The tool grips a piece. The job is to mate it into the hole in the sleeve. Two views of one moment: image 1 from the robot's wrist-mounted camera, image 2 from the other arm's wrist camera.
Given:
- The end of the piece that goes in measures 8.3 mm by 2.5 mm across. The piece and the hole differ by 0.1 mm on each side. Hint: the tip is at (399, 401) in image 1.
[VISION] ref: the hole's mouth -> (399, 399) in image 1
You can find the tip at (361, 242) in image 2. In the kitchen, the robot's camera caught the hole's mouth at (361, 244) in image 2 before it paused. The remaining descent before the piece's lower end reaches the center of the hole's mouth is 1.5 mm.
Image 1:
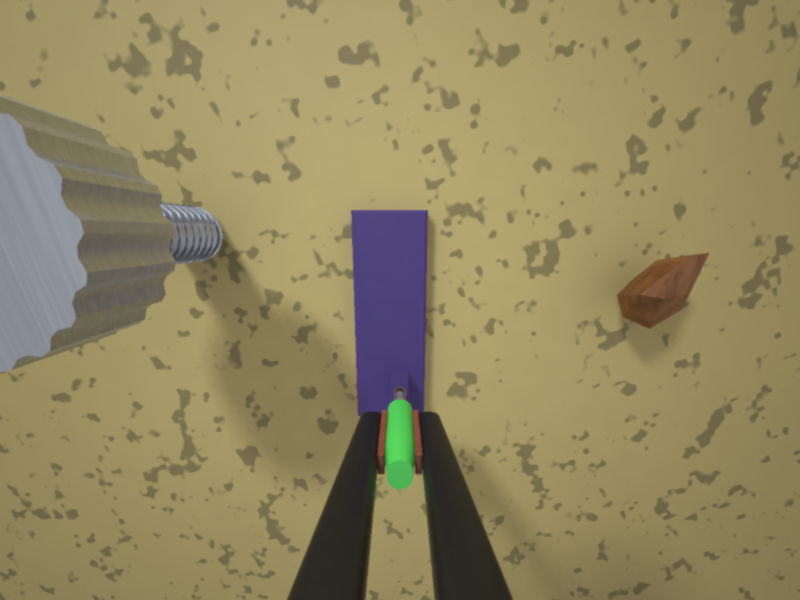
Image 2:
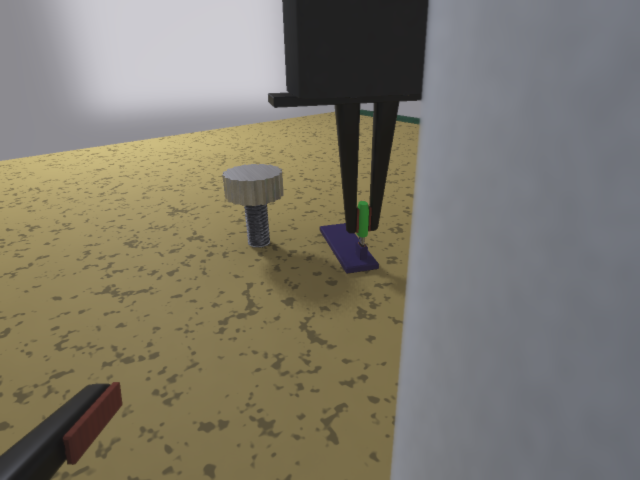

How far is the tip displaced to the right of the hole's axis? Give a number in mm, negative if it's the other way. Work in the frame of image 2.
0
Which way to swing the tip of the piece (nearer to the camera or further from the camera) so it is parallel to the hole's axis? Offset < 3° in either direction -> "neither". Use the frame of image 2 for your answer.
neither
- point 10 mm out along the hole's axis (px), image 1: (399, 415)
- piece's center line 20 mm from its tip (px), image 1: (400, 439)
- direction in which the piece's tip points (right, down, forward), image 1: [0.00, -0.21, 0.98]
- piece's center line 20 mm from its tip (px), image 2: (362, 219)
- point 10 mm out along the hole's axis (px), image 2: (362, 232)
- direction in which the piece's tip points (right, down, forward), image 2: [0.01, 0.89, 0.45]
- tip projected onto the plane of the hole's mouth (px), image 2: (361, 244)
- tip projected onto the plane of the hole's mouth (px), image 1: (399, 399)
